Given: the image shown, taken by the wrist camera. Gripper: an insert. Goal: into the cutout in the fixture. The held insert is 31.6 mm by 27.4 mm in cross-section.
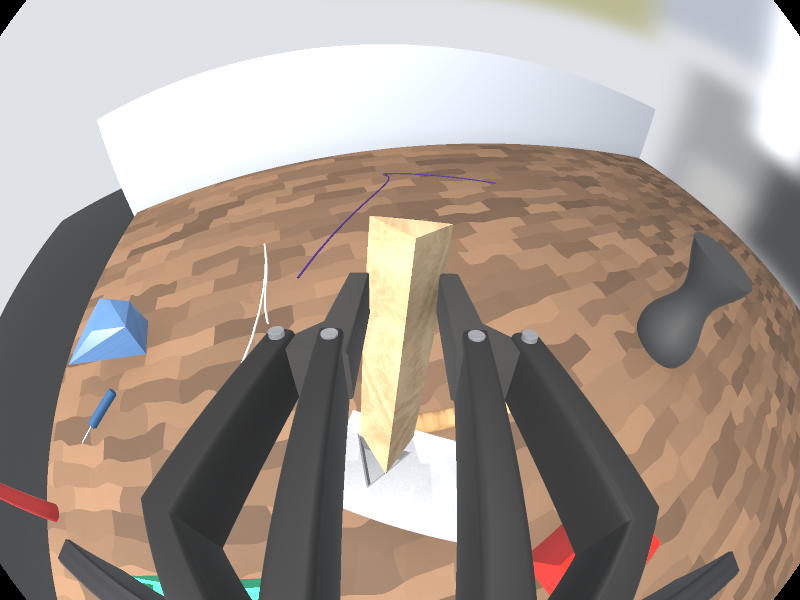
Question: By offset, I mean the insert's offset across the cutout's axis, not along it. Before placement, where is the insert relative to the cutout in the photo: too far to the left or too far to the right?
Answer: It's too far to the right.
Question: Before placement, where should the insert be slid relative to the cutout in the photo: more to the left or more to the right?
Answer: It should be slid more to the left.
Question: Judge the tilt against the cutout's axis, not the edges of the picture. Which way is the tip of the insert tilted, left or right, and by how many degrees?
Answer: Left, 4 degrees
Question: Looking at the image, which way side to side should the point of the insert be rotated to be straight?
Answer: Right
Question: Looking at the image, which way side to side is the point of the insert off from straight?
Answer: Left
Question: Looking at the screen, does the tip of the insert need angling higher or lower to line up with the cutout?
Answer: Higher
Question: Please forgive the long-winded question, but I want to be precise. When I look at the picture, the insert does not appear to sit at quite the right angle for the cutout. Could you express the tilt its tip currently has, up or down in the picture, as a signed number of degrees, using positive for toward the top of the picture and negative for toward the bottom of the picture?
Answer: -21°
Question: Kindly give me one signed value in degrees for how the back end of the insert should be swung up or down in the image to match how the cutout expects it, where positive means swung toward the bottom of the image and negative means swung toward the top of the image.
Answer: +21°
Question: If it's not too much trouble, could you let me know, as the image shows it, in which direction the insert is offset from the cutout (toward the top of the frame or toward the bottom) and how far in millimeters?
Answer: Toward the top of the frame, 4.8 mm
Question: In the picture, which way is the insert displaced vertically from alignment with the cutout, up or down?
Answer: Up
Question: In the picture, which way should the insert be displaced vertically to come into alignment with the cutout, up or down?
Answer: Down
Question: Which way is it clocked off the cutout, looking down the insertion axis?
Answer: Counterclockwise
